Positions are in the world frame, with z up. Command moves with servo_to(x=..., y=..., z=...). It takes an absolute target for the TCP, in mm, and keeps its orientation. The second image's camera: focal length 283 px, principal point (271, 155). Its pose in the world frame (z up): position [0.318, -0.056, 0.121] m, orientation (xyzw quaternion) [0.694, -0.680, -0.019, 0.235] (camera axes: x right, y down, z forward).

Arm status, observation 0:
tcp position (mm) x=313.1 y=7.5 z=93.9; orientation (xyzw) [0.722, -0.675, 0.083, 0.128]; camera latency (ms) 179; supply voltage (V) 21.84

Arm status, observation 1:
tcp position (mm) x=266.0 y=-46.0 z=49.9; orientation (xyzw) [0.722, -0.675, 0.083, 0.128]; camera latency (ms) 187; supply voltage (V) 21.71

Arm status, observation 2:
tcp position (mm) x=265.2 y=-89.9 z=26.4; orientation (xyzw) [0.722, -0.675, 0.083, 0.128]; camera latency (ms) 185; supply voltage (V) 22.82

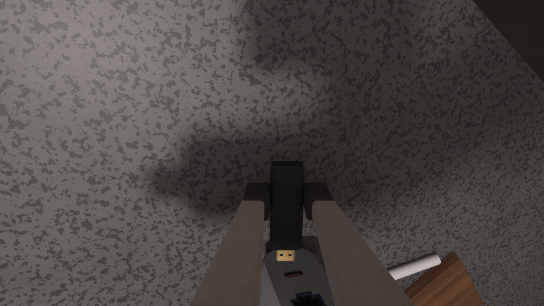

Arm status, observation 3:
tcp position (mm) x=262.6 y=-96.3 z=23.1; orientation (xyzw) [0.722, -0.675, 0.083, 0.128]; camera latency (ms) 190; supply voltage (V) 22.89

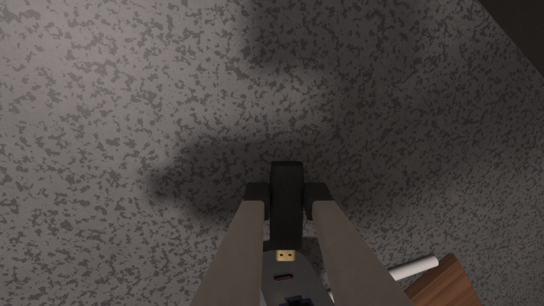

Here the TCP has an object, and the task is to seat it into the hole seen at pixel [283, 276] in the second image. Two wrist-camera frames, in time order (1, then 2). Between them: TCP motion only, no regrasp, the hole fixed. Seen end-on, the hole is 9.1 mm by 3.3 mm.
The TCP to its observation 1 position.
servo_to(x=266.0, y=-46.0, z=49.9)
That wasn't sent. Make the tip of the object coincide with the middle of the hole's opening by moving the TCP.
servo_to(x=253.0, y=-96.3, z=23.1)
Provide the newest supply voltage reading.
22.89 V
